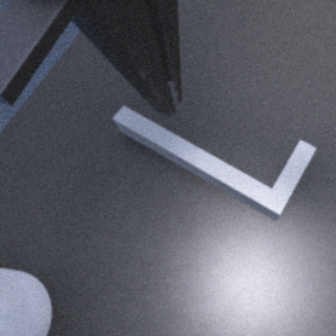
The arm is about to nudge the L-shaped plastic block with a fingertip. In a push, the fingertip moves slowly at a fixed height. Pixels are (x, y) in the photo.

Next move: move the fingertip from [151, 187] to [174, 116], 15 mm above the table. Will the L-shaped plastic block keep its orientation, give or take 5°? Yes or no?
No
